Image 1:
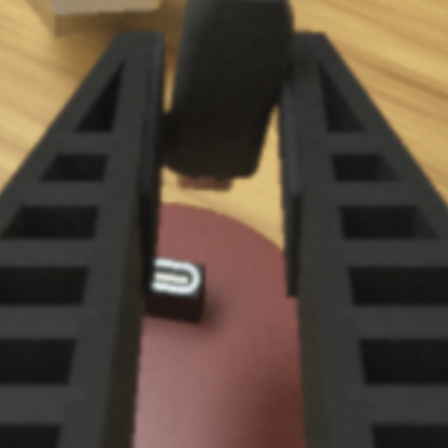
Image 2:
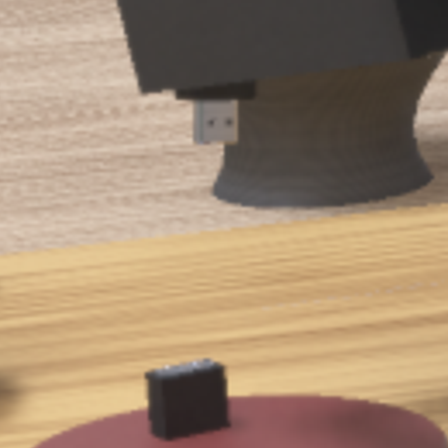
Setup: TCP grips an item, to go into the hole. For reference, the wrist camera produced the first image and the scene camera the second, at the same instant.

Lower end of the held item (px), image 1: (204, 183)
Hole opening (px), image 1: (167, 275)
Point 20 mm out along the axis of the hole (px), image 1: (161, 217)
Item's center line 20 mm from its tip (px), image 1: (222, 99)
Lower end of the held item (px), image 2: (215, 143)
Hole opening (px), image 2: (185, 367)
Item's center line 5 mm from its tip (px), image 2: (215, 111)
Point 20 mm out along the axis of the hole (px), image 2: (175, 246)
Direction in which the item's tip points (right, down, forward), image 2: [-0.01, 1.00, 0.06]
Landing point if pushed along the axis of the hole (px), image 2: (232, 361)
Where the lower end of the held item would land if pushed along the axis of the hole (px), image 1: (209, 294)

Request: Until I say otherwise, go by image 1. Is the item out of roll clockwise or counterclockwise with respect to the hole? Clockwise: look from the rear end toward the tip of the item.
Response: Counterclockwise

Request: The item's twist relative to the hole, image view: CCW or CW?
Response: CCW

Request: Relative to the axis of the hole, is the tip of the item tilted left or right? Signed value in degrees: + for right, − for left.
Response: -8

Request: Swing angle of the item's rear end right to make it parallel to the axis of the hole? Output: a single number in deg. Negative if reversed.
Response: -8

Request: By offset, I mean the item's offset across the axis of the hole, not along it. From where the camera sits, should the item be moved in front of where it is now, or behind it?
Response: behind

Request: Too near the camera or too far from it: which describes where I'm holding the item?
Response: Too near the camera.

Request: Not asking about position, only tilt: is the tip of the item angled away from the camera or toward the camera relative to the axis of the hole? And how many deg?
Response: Toward, 3°

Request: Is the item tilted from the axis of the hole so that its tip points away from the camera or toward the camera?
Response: Toward
